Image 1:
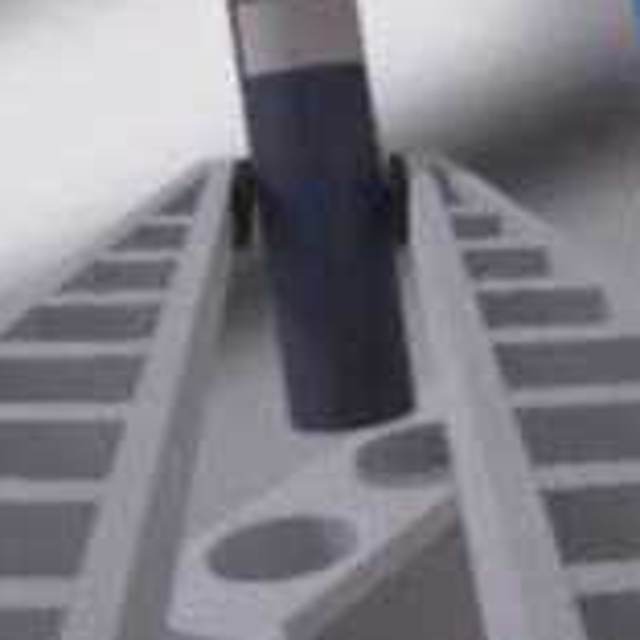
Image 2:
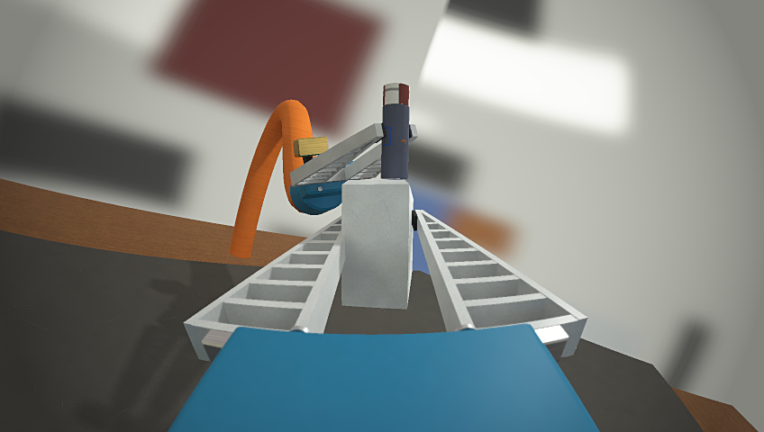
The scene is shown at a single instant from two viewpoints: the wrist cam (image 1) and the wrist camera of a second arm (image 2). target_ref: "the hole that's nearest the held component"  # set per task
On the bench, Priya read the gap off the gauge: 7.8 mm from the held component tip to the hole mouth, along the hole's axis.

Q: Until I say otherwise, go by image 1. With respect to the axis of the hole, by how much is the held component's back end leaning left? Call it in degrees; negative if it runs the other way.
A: -3
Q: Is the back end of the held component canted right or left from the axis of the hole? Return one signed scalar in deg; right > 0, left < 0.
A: 3
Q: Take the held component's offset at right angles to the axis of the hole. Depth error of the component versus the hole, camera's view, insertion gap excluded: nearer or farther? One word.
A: nearer
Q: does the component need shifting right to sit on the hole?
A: yes
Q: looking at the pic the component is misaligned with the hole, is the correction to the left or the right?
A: to the right
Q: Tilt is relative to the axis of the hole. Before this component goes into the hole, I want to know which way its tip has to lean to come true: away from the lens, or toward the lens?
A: Away from the lens
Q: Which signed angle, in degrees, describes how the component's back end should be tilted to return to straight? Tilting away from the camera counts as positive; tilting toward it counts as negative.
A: -6°
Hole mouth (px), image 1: [424, 444]
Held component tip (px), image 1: [354, 418]
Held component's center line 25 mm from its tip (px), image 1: [328, 245]
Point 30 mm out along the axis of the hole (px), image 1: [388, 249]
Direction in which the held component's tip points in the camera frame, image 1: [0.15, 0.99, 0.04]
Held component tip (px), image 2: [394, 179]
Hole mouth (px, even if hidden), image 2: [386, 189]
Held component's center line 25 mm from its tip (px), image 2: [395, 142]
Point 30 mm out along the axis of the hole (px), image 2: [386, 143]
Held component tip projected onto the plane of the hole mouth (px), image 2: [394, 190]
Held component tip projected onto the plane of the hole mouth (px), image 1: [364, 468]
